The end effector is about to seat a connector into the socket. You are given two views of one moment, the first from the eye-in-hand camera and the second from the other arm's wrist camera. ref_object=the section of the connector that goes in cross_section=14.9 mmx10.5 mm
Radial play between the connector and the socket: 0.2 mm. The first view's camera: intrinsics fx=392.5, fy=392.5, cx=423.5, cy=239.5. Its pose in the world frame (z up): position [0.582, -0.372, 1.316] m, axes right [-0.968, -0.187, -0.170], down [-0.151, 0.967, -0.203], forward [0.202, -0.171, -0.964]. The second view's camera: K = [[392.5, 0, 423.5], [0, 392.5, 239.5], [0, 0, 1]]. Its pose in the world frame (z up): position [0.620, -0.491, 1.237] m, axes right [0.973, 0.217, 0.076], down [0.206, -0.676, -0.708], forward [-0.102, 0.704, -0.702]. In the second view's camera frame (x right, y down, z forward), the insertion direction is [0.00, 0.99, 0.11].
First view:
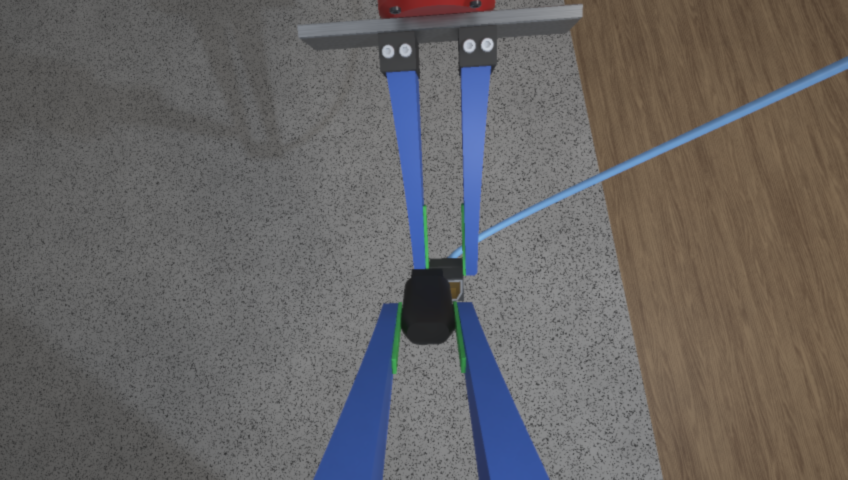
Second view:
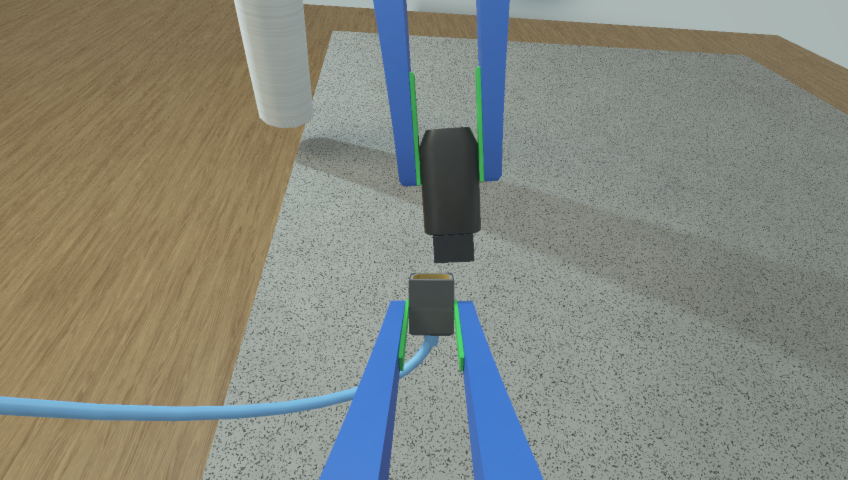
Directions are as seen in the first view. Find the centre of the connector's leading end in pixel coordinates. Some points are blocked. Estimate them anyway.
(427, 278)

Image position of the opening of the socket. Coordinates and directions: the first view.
(446, 290)

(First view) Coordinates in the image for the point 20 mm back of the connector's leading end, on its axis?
(427, 297)

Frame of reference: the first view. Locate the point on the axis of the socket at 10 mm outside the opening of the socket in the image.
(445, 301)

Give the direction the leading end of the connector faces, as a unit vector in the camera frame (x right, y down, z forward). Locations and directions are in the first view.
[0.00, -0.34, 0.94]

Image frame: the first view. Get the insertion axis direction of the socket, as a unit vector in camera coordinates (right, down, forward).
[0.06, -0.44, 0.89]

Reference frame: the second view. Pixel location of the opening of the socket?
(431, 276)

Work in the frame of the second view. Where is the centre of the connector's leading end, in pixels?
(454, 258)

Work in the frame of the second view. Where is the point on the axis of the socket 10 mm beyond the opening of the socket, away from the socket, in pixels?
(431, 252)

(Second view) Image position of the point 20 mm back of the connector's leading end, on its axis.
(451, 207)

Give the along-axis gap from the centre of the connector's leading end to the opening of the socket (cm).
0.97 cm

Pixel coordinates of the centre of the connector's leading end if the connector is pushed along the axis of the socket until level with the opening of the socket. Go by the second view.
(453, 283)

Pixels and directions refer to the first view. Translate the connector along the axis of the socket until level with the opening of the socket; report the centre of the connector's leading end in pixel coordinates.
(428, 268)

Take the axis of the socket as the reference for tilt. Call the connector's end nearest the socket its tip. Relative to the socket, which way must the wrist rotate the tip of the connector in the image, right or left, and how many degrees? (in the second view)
Left, 3.4 degrees

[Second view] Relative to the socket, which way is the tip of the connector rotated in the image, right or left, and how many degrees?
Right, 3.4 degrees

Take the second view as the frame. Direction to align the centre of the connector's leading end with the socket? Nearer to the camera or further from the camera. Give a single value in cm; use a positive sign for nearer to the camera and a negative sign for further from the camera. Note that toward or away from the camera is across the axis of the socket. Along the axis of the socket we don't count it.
-1.37

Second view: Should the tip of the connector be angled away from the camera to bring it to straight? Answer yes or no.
no

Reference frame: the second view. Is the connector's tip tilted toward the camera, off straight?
No.

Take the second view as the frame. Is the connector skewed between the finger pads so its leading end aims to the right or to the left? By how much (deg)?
0.0 degrees

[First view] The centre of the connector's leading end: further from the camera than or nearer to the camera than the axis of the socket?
nearer

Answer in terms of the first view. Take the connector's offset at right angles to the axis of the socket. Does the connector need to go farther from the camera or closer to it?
Farther from the camera, by 13.2 mm.
